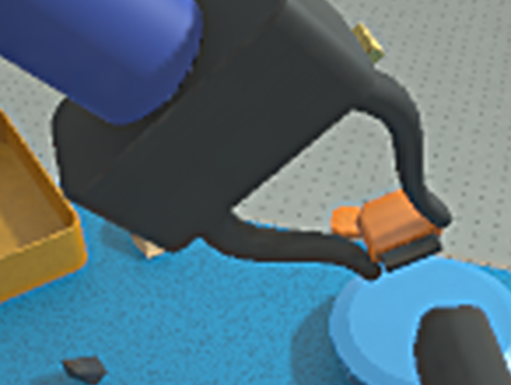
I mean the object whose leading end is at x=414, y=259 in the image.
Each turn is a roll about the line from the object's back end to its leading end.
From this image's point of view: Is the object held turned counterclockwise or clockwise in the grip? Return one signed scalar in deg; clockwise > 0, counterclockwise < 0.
26

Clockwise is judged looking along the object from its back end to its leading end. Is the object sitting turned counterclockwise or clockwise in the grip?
counterclockwise

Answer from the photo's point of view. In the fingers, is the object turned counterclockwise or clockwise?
clockwise
